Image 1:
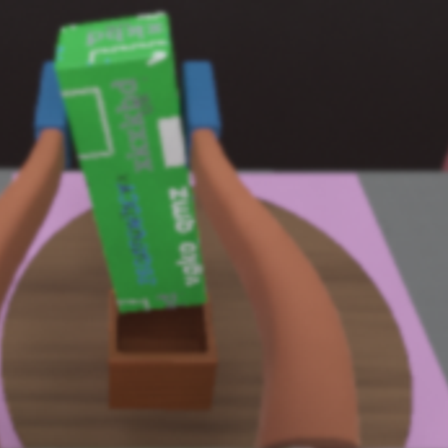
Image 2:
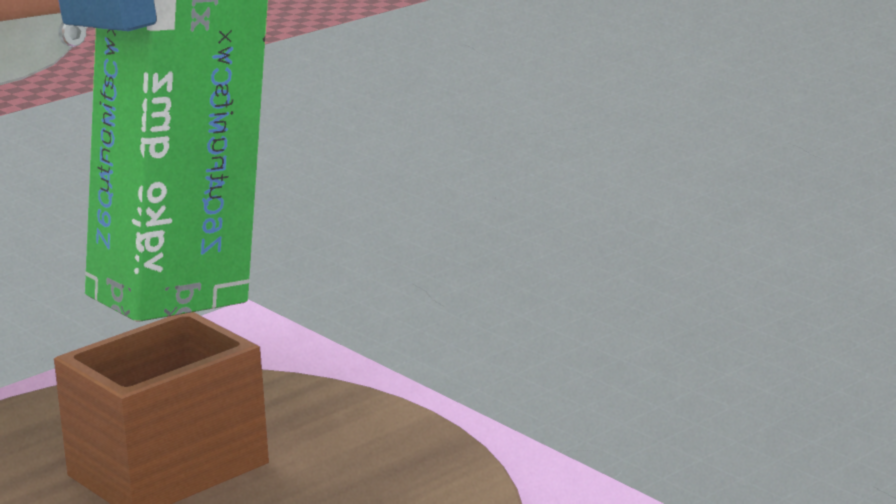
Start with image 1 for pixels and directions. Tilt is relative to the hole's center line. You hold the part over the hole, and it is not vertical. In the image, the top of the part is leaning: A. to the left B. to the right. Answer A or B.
A
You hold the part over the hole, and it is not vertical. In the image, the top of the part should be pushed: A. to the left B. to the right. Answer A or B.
B
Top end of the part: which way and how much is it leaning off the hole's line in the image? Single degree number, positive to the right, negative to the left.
-9°
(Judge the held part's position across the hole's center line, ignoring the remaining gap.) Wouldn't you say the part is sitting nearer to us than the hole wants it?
No
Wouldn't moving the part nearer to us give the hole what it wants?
Yes
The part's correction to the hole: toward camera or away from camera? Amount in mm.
Toward camera, 4 mm.
